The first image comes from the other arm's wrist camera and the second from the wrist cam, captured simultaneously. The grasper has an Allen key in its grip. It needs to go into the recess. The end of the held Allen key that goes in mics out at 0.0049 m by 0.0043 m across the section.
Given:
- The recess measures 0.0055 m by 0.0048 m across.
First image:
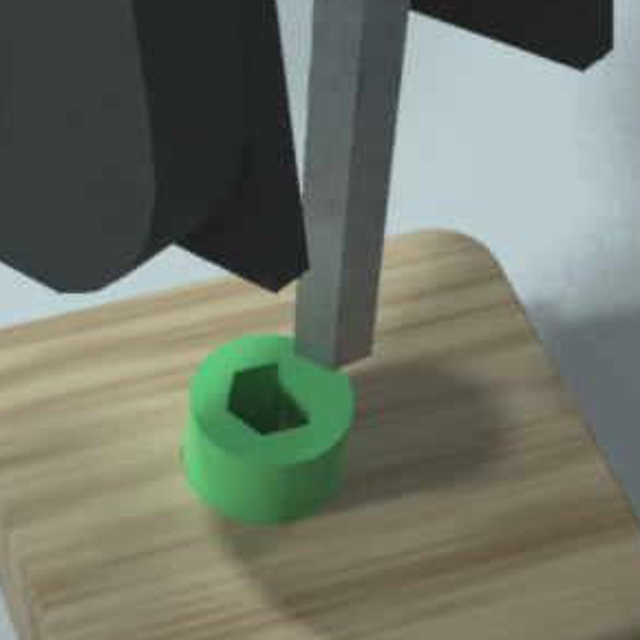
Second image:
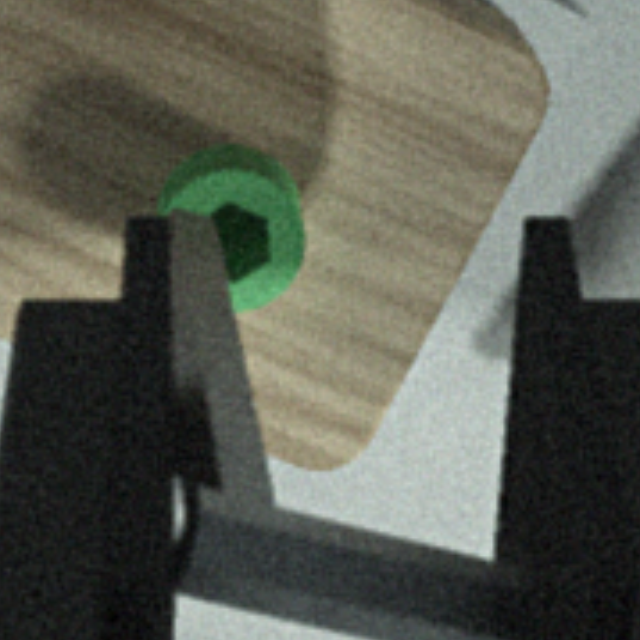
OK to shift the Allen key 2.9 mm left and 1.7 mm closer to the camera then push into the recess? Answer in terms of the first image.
No. Swing the Allen key's back end 3° right, pivoting on its tip. Roll it 8° clockwise, as seen from its back end. Then make that move, and push it straight in.
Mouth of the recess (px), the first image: (270, 398)
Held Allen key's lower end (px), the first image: (332, 339)
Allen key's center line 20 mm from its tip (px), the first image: (353, 84)
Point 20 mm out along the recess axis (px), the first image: (305, 152)
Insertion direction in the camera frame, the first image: [-0.01, 0.56, 0.83]
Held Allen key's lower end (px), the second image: (183, 242)
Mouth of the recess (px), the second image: (231, 242)
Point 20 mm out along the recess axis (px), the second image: (241, 356)
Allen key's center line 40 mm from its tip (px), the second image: (235, 537)
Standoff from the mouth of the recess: 3.9 mm
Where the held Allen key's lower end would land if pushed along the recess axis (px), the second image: (182, 223)
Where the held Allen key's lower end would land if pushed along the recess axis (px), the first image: (324, 383)
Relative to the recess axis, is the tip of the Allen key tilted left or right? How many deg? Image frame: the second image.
Left, 3°
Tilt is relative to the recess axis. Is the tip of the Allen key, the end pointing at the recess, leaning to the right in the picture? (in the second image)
No
